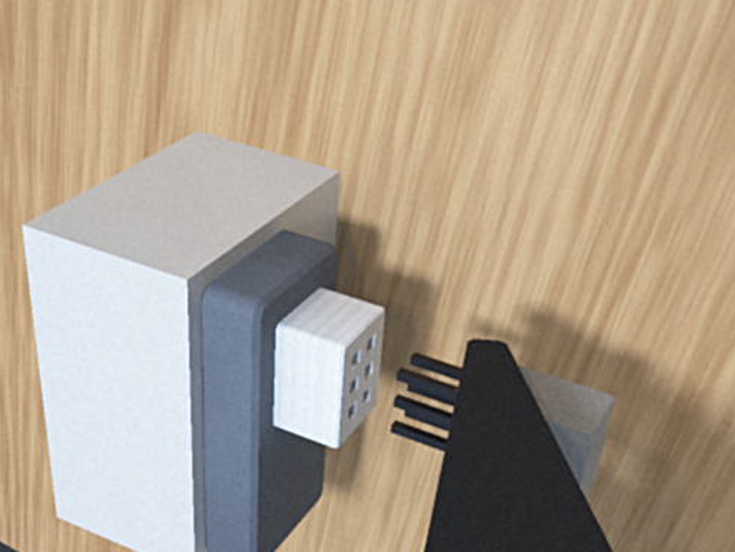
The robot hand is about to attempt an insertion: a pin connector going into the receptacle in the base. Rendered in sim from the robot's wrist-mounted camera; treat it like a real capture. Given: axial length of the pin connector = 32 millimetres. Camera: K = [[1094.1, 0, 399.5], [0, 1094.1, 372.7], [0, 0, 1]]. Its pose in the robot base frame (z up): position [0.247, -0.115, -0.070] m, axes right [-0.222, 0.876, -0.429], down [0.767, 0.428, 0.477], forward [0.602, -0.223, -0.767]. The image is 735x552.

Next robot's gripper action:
It's lined up and straight, so push it straight in.

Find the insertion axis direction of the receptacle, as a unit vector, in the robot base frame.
[0.15, -0.99, 0.00]

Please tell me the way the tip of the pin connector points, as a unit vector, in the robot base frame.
[0.15, -0.99, 0.00]

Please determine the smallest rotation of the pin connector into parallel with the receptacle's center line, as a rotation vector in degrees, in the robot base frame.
[0, 0, 0]

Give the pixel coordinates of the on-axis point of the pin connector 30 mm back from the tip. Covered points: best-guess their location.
(583, 455)

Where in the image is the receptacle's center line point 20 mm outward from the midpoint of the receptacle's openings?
(476, 418)

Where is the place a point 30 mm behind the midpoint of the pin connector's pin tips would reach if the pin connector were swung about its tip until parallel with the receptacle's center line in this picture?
(583, 454)

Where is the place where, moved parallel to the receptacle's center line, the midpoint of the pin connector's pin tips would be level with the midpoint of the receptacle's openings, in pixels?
(361, 378)
